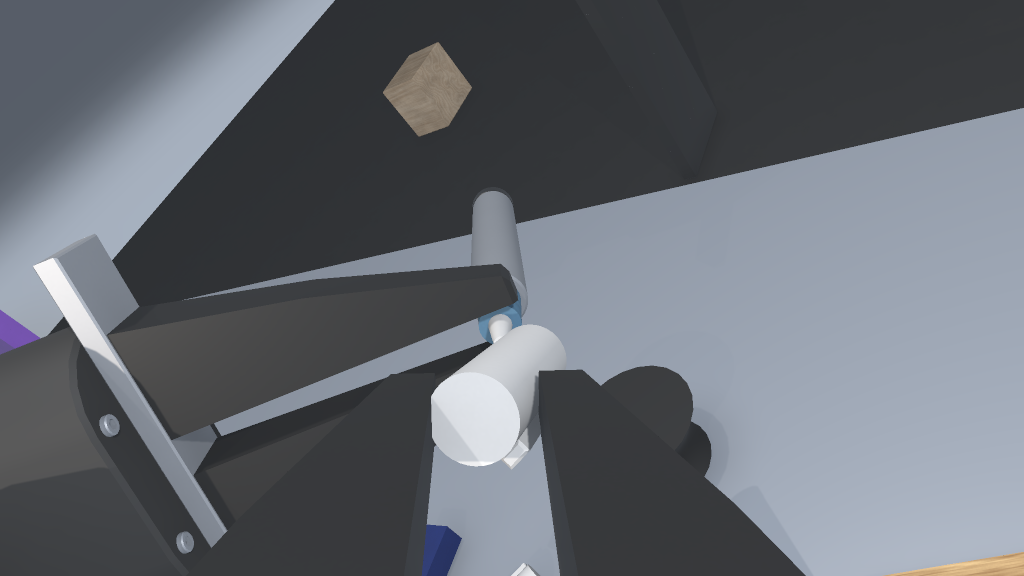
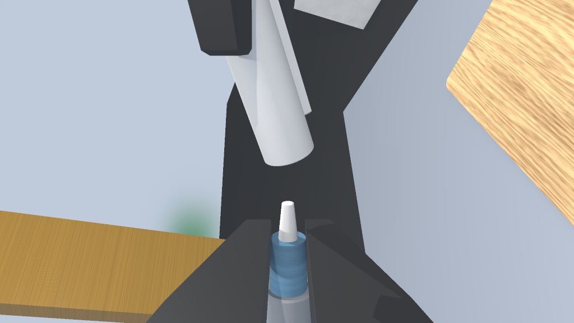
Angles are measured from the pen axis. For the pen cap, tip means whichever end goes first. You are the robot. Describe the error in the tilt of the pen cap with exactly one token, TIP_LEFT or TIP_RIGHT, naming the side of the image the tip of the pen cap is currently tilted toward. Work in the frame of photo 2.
TIP_RIGHT
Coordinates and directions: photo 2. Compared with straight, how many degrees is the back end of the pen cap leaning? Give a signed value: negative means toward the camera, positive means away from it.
-10°
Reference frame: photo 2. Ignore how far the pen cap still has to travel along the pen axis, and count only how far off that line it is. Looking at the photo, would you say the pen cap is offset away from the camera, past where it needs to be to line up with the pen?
Yes
